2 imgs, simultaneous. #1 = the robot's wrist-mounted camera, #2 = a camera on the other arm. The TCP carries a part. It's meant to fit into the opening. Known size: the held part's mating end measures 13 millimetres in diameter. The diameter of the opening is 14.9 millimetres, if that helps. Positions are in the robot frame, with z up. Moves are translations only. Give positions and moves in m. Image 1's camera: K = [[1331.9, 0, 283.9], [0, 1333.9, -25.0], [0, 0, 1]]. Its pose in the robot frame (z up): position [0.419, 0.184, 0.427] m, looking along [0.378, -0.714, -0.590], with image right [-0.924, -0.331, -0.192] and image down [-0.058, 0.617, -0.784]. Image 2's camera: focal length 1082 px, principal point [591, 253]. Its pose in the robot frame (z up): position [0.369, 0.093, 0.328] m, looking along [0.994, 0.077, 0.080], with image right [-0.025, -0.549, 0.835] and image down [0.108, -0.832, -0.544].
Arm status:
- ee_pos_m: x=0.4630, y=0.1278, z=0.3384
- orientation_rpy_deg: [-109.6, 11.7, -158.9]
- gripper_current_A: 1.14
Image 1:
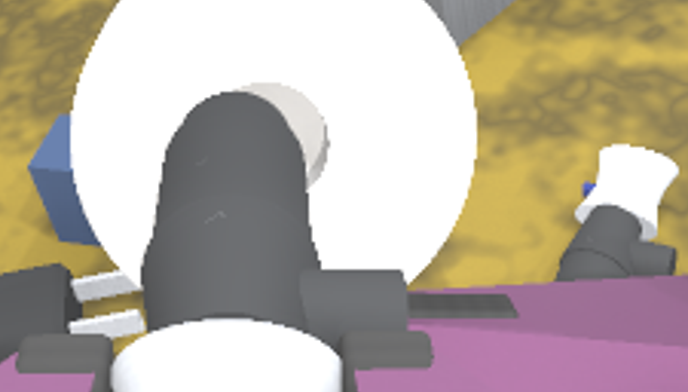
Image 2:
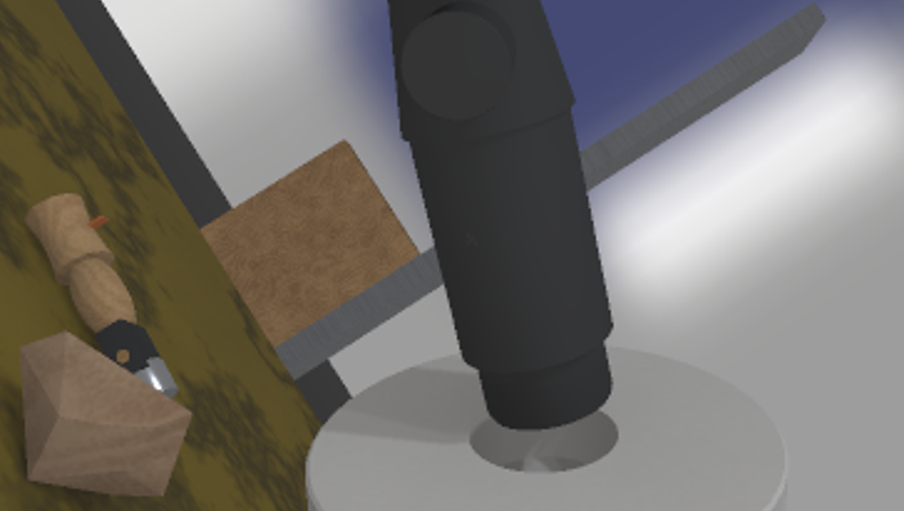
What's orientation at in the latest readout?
[-109.6, 11.7, -158.9]
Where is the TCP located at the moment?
x=0.4630, y=0.1278, z=0.3384
